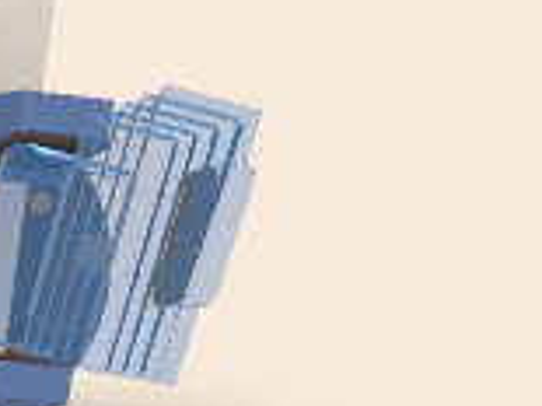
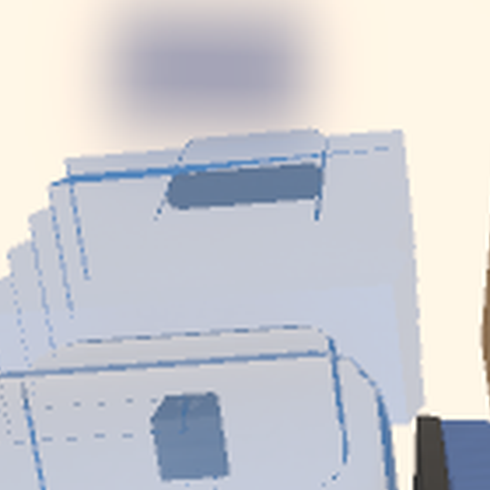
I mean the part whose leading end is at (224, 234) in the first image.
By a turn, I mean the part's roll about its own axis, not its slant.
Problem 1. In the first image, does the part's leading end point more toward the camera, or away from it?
Toward

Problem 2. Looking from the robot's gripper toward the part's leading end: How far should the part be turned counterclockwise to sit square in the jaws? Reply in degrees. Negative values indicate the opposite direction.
-7.6

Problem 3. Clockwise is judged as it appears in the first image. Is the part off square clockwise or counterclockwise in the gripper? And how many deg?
7.6° clockwise

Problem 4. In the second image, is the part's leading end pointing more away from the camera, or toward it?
Away
